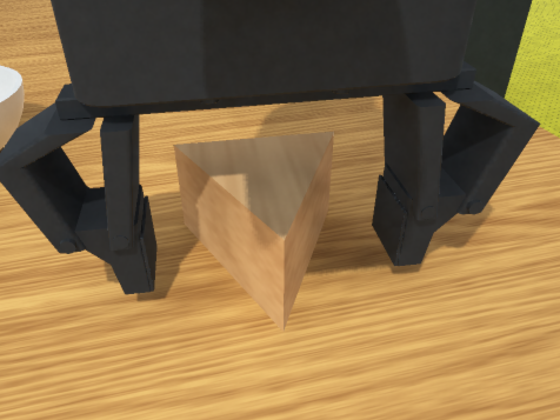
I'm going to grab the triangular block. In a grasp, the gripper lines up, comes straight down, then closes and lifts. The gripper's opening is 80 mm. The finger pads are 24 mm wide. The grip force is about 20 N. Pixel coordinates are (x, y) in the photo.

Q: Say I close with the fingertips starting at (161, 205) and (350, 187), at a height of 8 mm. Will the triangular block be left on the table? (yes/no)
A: no
